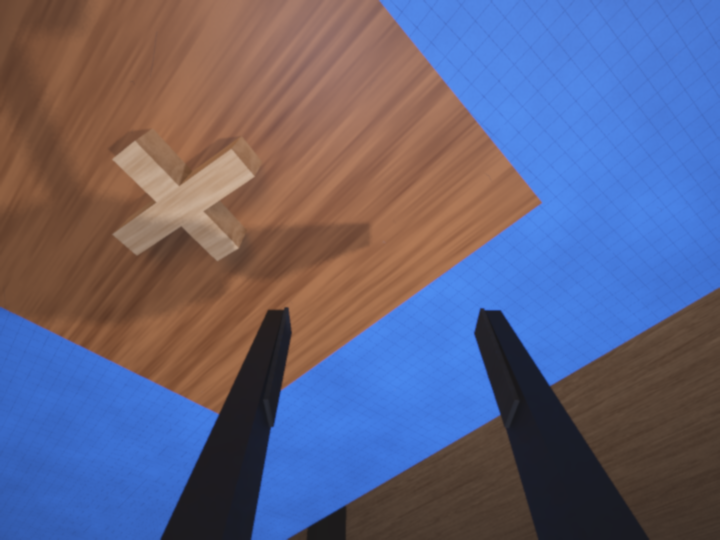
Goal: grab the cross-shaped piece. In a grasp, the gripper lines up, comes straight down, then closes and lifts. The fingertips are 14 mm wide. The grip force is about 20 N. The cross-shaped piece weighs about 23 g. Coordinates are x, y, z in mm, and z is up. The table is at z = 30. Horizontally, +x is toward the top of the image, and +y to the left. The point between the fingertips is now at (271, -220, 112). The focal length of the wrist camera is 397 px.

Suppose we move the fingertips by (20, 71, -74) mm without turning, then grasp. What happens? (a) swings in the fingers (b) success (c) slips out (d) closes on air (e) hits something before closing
e

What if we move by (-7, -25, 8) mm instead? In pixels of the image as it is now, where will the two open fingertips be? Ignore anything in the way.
(354, 349) and (543, 350)

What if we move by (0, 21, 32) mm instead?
(210, 387) and (433, 388)

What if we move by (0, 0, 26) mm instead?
(279, 373) and (495, 374)

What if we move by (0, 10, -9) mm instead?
(269, 305) and (448, 306)

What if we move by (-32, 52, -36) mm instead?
(204, 318) and (346, 319)

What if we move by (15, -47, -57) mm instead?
(402, 215) and (551, 215)

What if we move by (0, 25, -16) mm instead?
(237, 293) and (408, 293)

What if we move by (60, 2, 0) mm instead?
(262, 171) and (504, 172)
